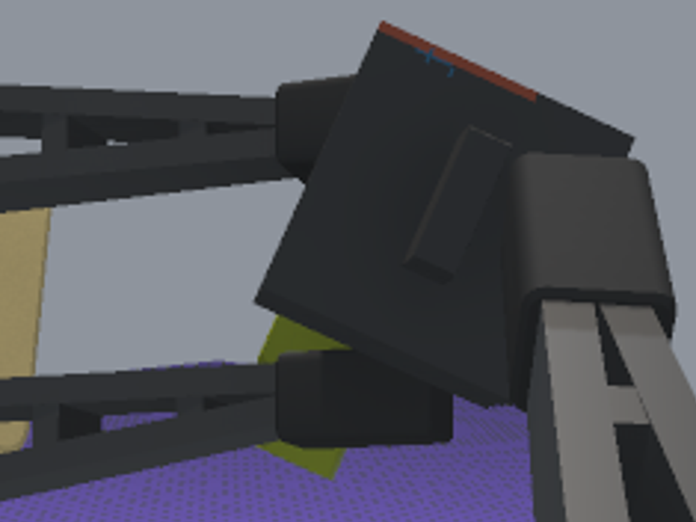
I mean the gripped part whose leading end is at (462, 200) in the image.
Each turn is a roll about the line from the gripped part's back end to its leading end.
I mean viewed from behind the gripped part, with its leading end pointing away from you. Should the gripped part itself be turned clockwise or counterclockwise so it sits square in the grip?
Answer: clockwise
